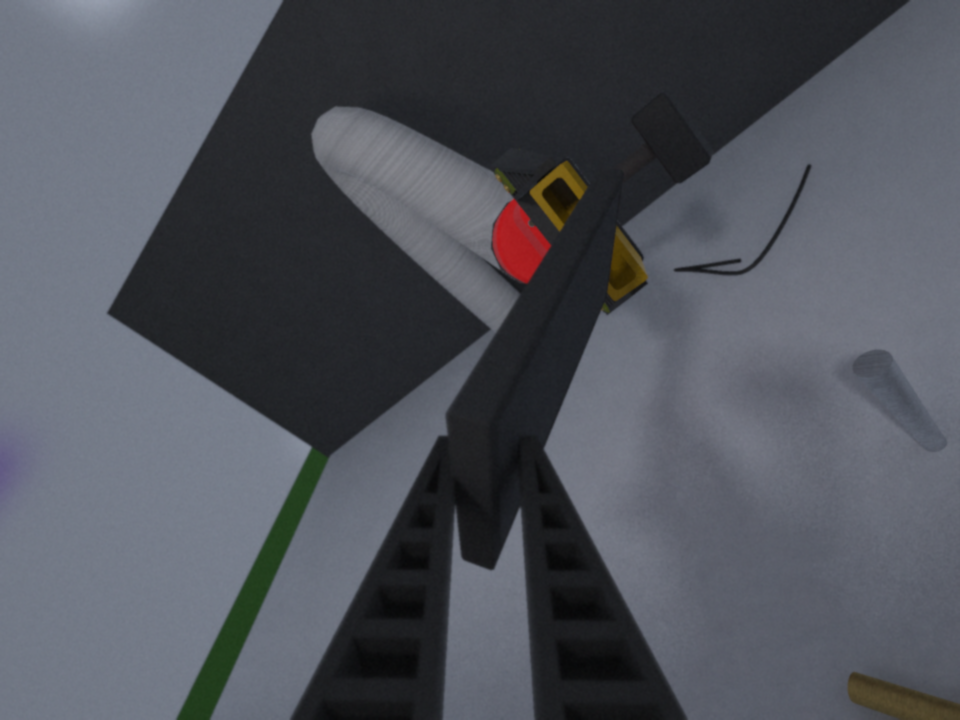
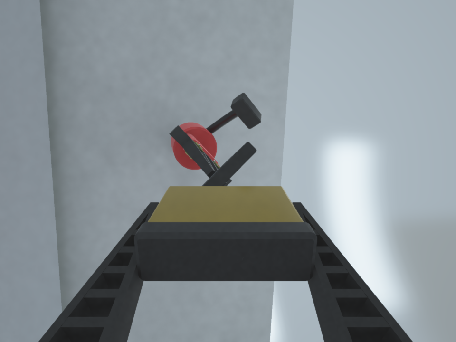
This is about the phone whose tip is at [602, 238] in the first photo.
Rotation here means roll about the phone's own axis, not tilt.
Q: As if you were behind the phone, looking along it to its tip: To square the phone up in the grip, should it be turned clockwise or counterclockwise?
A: clockwise
